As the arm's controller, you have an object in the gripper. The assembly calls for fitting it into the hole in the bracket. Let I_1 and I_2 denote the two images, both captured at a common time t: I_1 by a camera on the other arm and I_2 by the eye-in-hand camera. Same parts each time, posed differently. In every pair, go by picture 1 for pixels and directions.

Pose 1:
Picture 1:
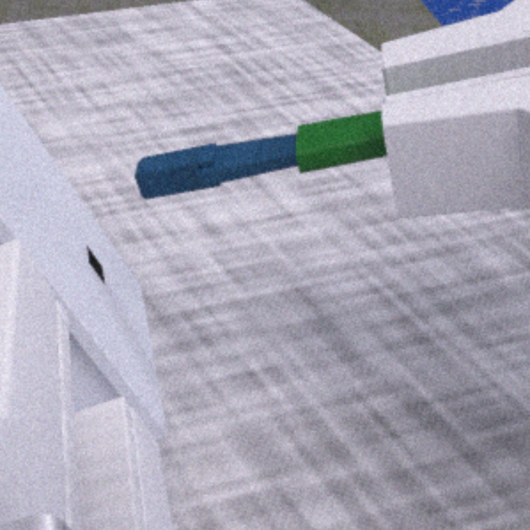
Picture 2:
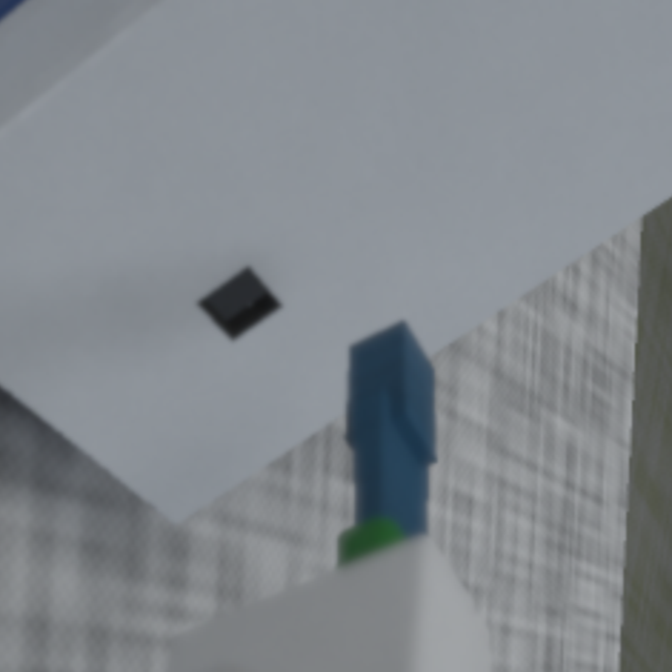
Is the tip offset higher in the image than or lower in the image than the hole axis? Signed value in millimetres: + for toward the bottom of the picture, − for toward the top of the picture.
-9.9
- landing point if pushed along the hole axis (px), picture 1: x=65, y=220

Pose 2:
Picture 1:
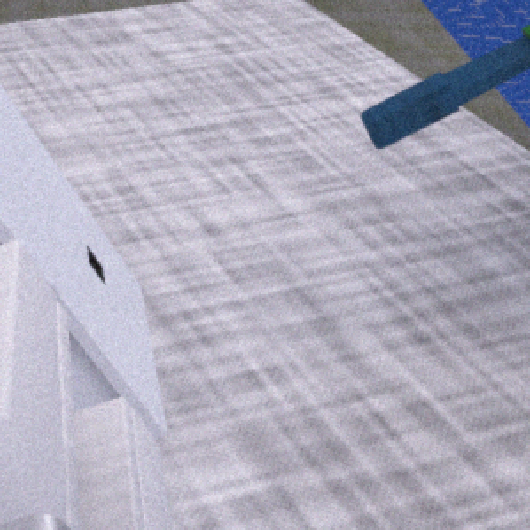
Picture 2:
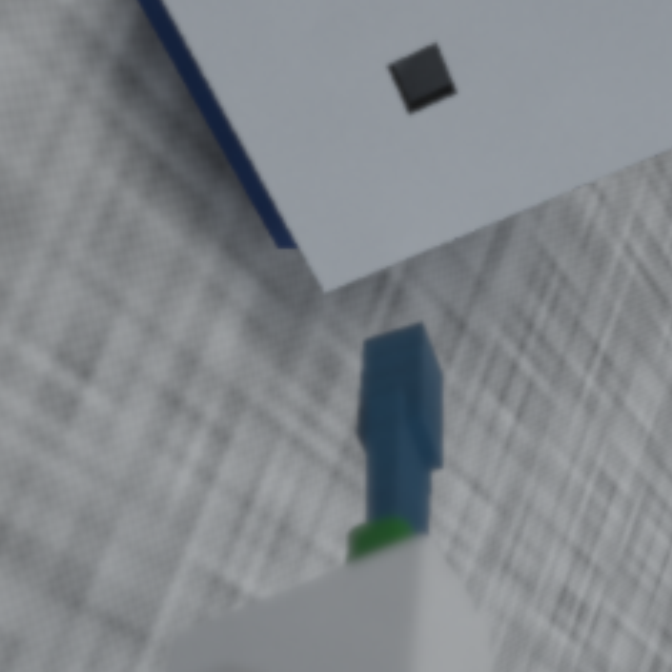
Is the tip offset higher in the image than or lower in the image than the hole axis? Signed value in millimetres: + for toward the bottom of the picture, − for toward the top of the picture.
+1.6
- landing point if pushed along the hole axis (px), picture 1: x=101, y=271

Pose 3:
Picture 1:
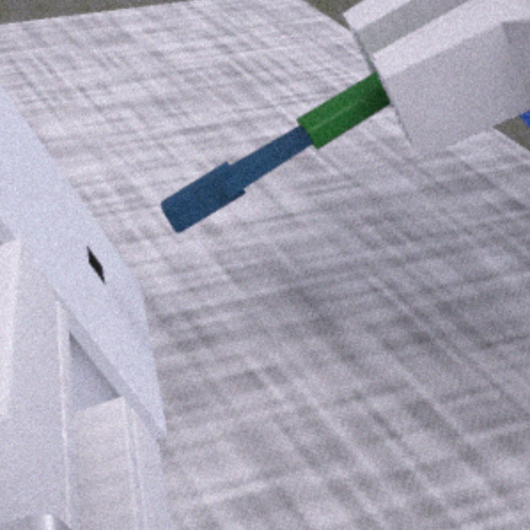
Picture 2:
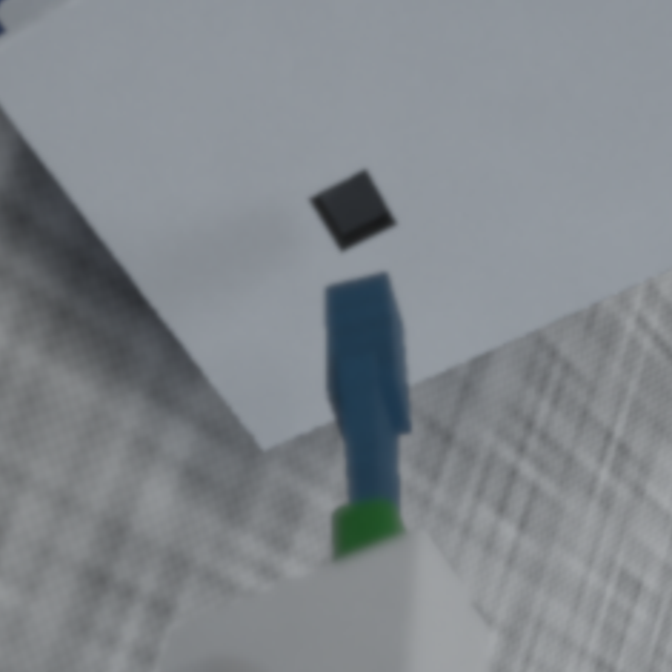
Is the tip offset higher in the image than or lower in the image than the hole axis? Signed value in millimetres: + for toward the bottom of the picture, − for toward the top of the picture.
-1.4
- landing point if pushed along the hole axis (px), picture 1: x=91, y=259

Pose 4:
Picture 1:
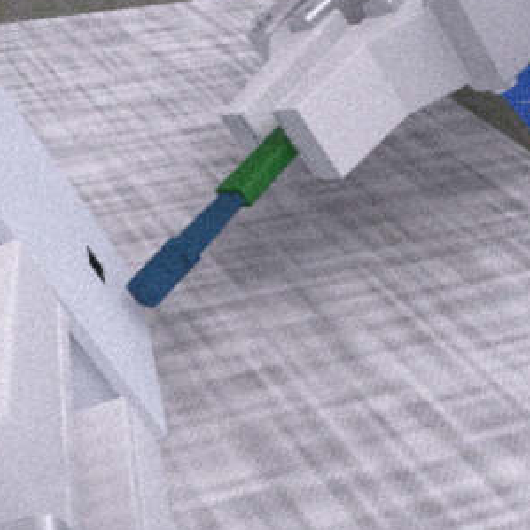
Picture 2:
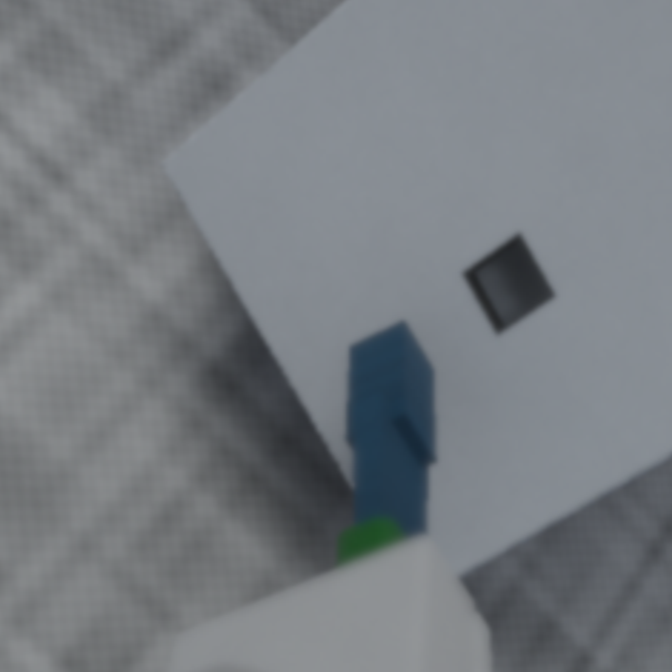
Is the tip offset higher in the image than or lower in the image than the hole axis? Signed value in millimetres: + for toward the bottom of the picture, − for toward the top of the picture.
+9.2
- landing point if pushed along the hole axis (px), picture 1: x=124, y=305

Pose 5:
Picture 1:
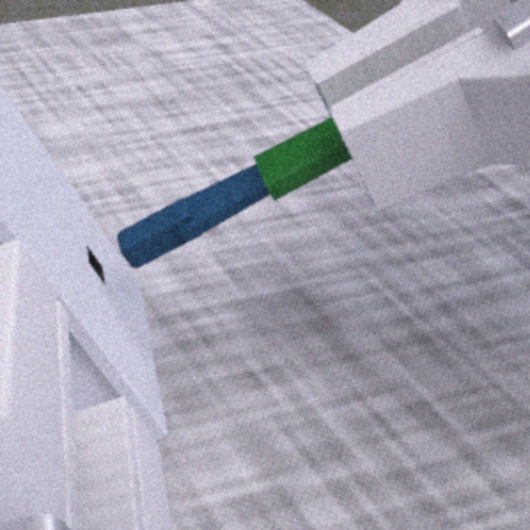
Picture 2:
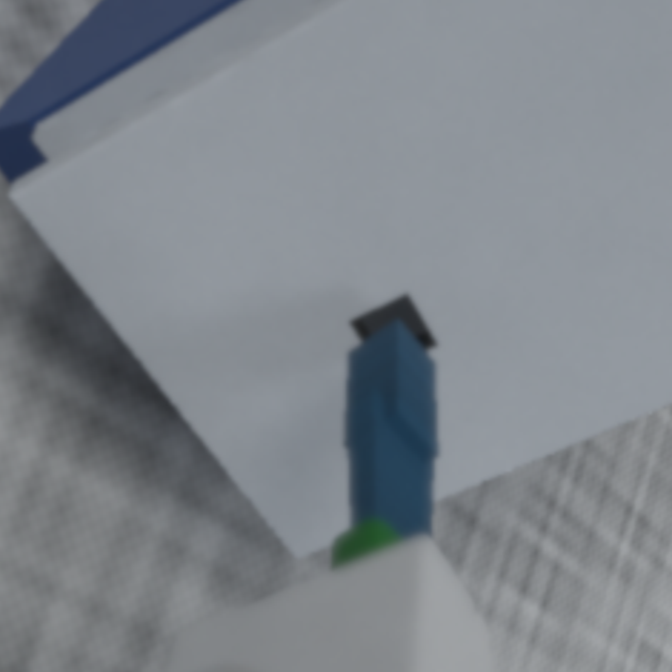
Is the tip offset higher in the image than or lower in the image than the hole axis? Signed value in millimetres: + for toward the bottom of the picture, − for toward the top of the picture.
+0.3
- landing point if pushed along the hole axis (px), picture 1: x=94, y=267

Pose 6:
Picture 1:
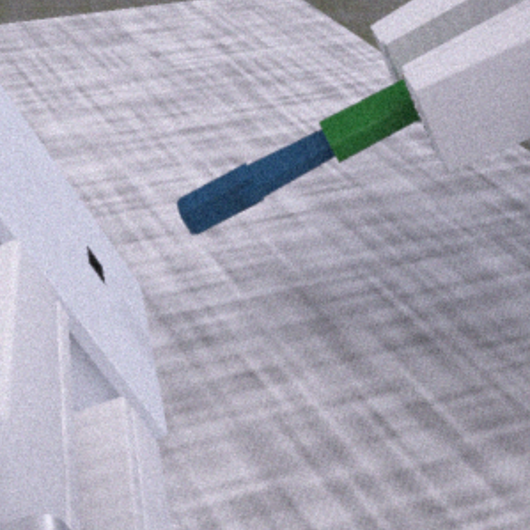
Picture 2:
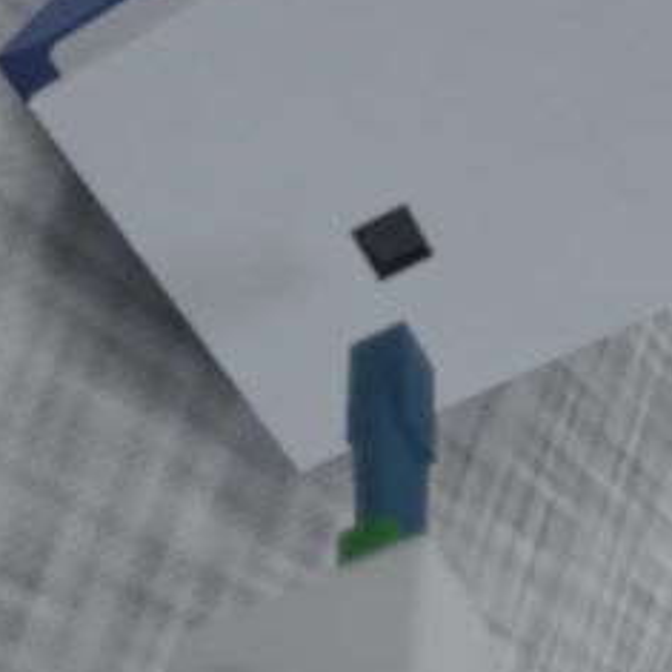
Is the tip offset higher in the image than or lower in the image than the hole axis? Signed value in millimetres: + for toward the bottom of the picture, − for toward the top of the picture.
0.0
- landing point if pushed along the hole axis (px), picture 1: x=96, y=265
